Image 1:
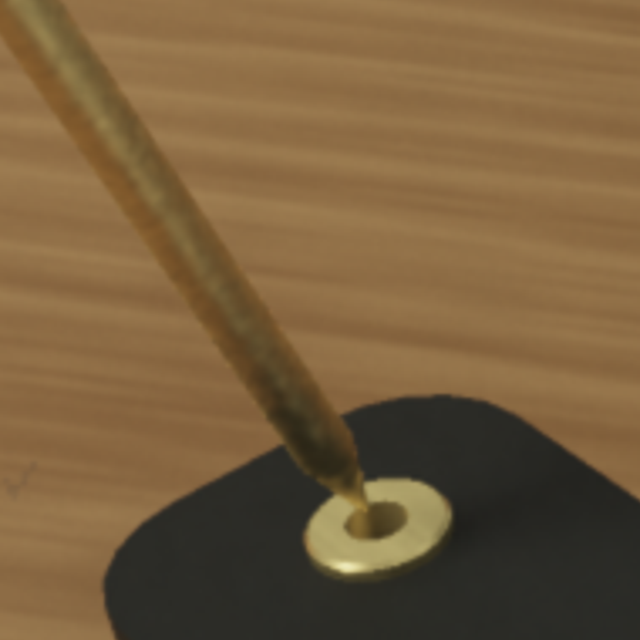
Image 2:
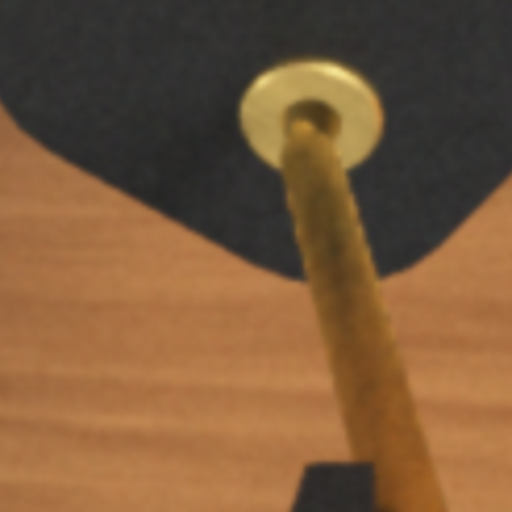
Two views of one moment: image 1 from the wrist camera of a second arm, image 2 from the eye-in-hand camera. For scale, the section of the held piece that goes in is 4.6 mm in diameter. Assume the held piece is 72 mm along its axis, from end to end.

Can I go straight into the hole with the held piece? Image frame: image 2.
No. Swing the held piece's rear end 9 degrees left and 14 degrees away from the camera, pivoting on its tip. Move the held piece 1 mm right and 2 mm away from the camera. Then guide it straight in.
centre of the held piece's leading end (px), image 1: [365, 509]
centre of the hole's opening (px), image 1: [376, 520]
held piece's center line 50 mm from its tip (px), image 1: [29, 16]
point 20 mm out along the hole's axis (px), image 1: [323, 302]
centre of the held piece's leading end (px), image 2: [299, 123]
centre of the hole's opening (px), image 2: [310, 124]
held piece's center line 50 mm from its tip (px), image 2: [395, 472]
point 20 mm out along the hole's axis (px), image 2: [294, 290]
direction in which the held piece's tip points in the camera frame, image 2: [-0.19, -0.40, 0.90]
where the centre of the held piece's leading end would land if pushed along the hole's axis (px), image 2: [301, 100]
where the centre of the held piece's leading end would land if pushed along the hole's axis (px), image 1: [373, 540]
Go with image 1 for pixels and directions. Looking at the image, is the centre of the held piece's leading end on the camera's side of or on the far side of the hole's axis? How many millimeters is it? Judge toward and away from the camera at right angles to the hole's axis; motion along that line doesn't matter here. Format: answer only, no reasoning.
camera's side, 2 mm
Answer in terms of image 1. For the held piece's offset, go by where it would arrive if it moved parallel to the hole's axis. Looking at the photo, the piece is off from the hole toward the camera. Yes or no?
Yes
